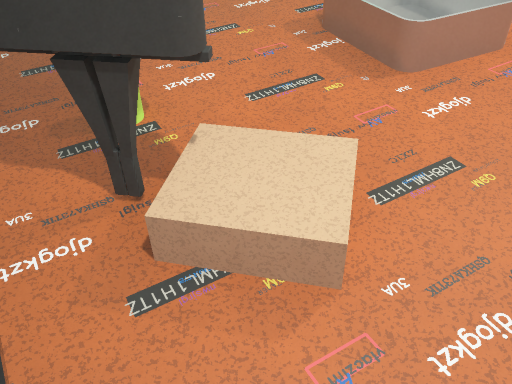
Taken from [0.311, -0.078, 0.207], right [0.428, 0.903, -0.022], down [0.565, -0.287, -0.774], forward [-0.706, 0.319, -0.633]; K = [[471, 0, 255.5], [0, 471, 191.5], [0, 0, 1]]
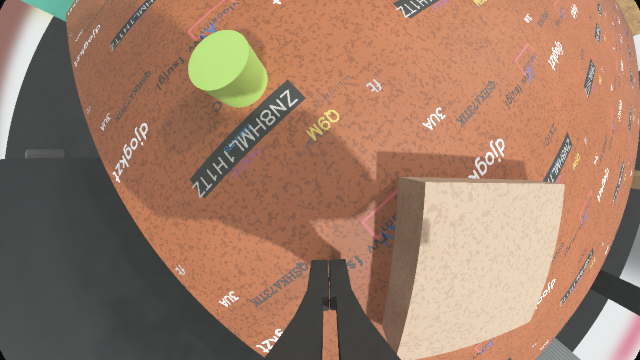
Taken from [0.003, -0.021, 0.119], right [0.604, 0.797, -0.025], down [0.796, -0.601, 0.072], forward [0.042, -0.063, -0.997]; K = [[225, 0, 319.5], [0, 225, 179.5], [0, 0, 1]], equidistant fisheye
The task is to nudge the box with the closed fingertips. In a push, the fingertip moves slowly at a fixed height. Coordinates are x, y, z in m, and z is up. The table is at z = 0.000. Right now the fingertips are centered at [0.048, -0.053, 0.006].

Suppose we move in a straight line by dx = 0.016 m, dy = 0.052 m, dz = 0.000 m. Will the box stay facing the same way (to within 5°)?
No
